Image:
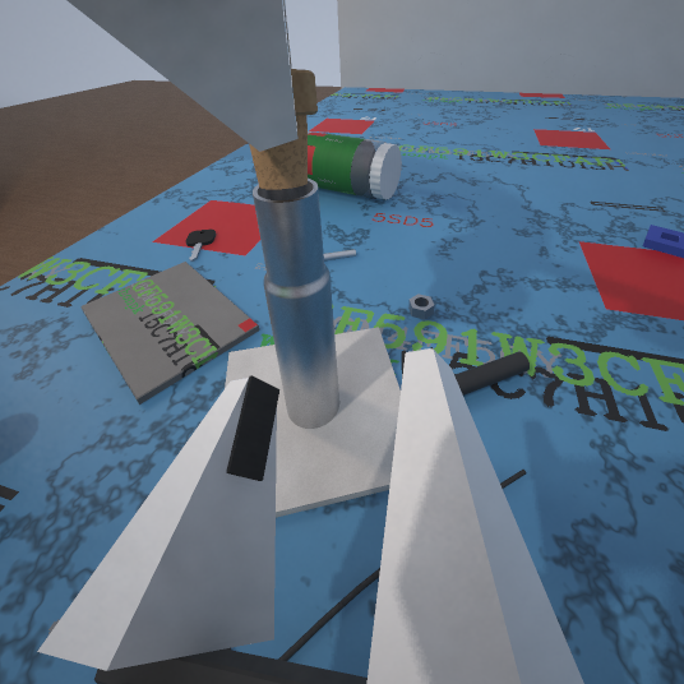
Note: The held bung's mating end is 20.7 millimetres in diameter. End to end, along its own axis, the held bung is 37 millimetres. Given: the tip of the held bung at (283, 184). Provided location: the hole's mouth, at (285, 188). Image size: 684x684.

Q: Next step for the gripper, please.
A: Tilt the held bung's tail end 12° towards the camera, pivoting on its bottom. Shift the held bung 5.9 mm away from the camera. Then push it straight in.
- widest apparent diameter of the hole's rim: 56 px
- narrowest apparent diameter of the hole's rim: 22 px
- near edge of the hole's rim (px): (287, 200)
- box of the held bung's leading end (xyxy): [259, 179, 307, 189]
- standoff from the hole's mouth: 4.2 mm
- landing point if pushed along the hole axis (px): (285, 195)
